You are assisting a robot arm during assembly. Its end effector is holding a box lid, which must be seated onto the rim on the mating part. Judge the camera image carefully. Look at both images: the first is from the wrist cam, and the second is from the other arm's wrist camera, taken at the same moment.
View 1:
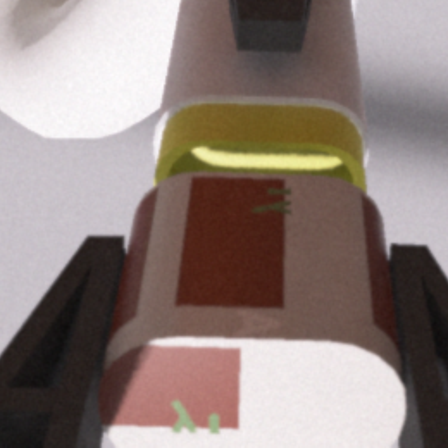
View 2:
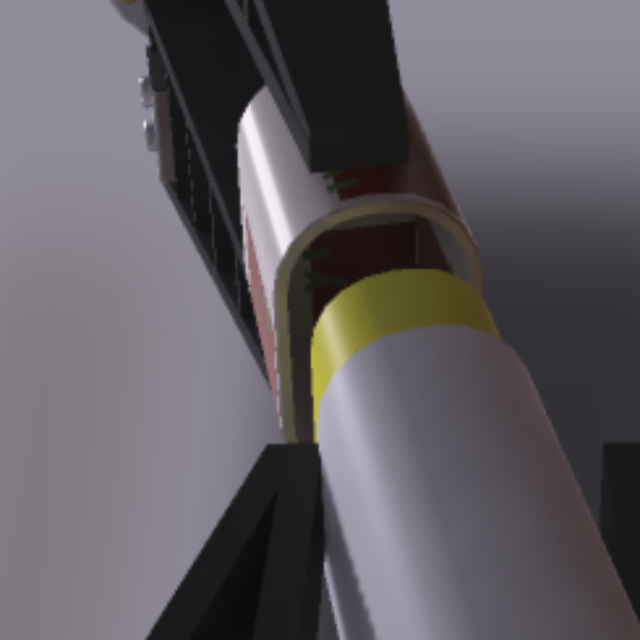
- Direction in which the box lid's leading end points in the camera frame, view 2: [0.22, 0.44, -0.87]
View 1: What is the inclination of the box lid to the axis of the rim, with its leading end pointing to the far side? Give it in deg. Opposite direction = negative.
0
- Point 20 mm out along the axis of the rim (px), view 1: (256, 287)
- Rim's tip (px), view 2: (403, 410)
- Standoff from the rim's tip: 9.0 mm
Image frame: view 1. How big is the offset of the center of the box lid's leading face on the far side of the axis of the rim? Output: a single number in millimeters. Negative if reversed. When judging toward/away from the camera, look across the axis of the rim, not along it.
0.4
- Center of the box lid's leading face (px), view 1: (258, 233)
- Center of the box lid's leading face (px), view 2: (381, 353)
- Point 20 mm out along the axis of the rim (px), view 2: (365, 290)
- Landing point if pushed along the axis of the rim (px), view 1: (259, 193)
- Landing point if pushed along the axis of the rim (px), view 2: (399, 410)
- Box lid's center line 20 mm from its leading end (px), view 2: (345, 245)
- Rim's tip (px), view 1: (260, 191)
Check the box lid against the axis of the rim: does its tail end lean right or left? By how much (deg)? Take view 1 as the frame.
0°
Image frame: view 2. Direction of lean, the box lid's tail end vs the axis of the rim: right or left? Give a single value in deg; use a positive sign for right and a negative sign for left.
0
